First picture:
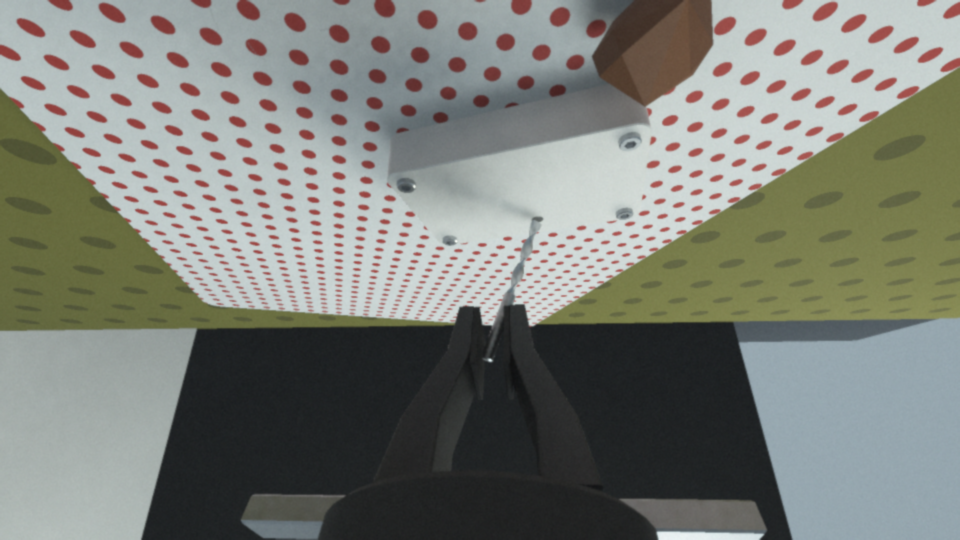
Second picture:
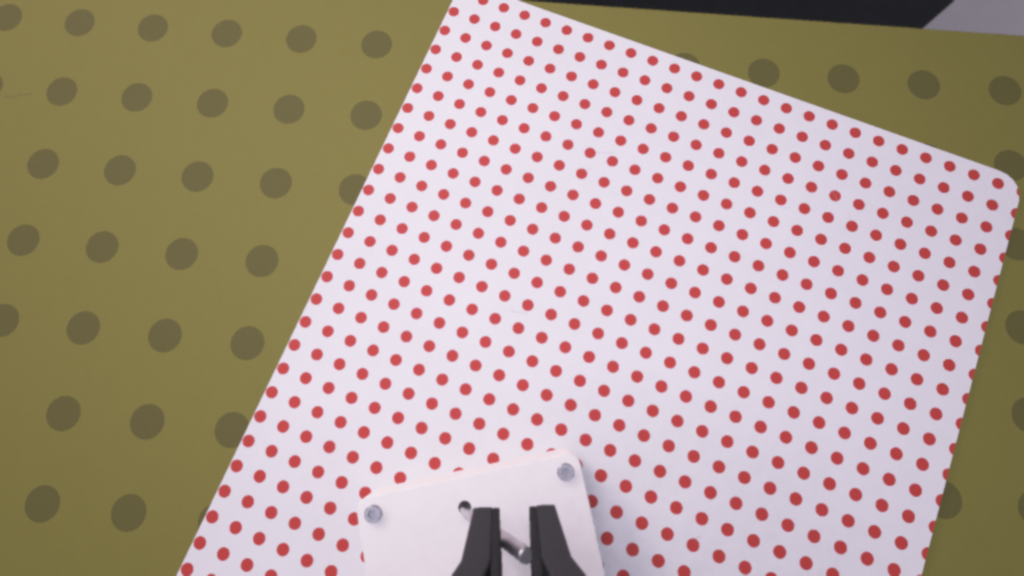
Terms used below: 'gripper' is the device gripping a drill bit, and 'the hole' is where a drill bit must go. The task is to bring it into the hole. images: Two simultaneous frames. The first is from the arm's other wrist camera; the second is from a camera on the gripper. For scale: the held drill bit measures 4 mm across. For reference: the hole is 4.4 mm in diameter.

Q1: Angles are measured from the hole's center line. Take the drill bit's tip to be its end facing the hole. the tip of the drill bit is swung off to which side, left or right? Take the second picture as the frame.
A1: left
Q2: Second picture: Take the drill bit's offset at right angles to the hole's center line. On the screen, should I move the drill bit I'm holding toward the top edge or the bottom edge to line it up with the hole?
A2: top
